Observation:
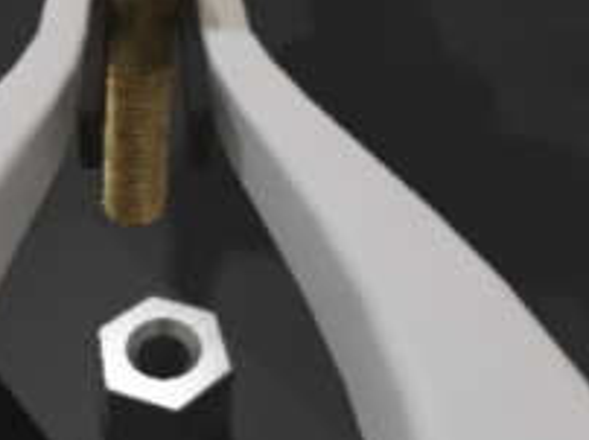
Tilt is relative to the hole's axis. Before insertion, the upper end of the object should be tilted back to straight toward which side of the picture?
Left
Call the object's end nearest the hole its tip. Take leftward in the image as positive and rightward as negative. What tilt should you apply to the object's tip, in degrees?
-3°
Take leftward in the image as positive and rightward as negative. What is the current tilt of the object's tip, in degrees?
3°
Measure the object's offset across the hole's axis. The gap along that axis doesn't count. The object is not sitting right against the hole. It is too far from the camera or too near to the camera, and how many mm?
Too near to the camera, by 2.4 mm.
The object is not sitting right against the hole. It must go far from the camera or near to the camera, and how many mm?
Far from the camera, by 2.4 mm.
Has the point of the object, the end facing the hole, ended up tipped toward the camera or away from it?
Away from it
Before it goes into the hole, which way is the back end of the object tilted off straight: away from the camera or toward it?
The back end is tilted 3° toward the camera.
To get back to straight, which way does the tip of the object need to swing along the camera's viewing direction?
Toward the camera
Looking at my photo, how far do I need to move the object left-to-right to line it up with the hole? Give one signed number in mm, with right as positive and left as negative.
+4.0 mm
